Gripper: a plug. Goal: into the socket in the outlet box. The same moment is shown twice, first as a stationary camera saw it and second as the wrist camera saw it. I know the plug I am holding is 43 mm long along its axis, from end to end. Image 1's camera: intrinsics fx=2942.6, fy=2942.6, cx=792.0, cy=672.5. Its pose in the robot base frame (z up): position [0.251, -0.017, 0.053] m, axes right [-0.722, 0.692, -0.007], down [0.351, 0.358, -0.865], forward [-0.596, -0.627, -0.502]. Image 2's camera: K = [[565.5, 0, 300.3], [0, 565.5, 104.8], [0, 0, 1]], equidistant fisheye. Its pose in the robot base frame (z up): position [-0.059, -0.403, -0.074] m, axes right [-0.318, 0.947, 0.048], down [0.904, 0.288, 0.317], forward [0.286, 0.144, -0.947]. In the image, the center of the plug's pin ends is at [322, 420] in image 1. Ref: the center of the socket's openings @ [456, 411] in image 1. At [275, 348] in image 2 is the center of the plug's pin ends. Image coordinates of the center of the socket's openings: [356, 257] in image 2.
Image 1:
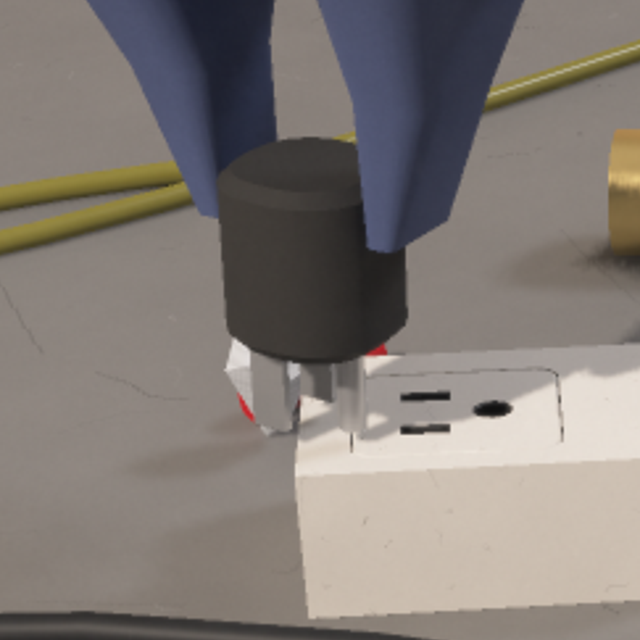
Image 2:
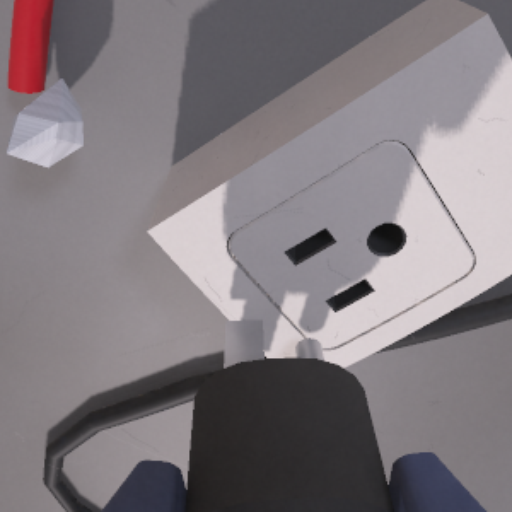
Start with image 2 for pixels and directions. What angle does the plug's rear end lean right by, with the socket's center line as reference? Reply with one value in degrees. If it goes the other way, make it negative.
2
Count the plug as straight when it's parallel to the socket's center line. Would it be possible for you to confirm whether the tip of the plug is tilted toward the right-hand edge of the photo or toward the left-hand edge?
It is tilted toward the left-hand edge.
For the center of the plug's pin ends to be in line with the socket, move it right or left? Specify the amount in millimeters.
right, 15.7 mm
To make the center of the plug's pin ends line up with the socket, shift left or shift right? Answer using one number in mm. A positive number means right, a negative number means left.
15.7
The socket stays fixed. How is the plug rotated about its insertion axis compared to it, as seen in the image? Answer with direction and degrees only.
clockwise 33 degrees
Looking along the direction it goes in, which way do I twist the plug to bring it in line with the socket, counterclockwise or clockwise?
Twist it 33° counterclockwise.
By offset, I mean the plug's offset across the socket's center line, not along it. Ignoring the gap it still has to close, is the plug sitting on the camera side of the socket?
No
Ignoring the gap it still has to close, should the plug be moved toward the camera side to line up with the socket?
Yes
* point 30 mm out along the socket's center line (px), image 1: [444, 239]
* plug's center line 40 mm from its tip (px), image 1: [310, 185]
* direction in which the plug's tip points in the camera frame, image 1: [-0.03, 0.86, 0.50]
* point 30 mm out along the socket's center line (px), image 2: [388, 388]
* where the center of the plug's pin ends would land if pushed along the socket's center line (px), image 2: [275, 338]
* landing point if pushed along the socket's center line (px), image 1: [324, 435]
